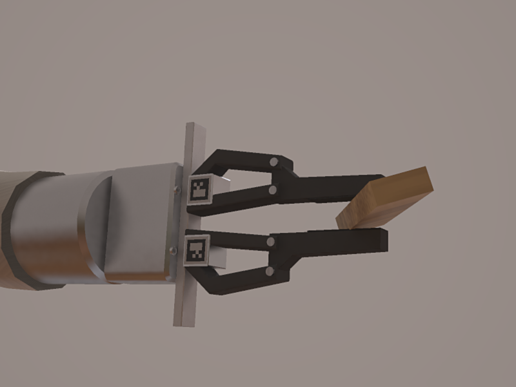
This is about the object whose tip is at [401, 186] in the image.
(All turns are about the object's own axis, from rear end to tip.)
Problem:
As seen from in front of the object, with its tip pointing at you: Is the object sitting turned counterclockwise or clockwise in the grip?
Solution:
Counterclockwise

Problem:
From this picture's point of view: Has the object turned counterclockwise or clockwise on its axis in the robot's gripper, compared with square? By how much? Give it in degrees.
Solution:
Counterclockwise, 18°
